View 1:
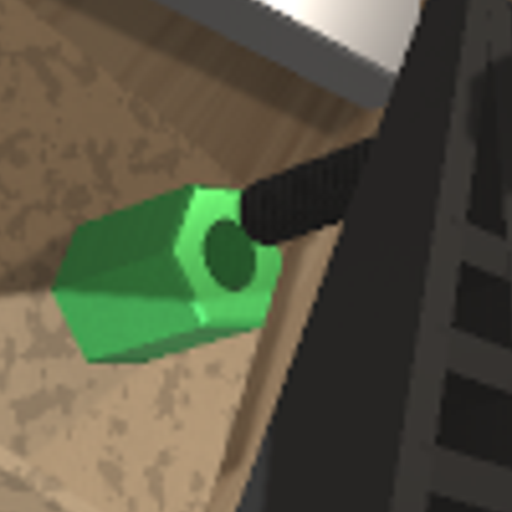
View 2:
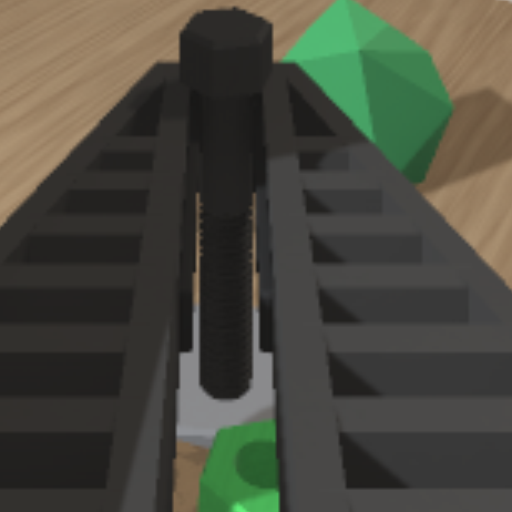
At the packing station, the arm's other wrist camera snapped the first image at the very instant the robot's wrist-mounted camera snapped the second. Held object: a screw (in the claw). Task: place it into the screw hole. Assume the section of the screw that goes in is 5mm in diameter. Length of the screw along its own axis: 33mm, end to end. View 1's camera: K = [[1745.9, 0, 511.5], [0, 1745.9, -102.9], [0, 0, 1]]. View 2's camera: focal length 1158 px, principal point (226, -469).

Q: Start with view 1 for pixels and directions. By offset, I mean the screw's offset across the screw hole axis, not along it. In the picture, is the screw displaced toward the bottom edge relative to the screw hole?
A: No
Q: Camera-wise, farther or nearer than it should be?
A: Nearer
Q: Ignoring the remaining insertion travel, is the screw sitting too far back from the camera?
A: No.
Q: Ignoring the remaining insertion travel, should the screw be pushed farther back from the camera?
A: Yes.
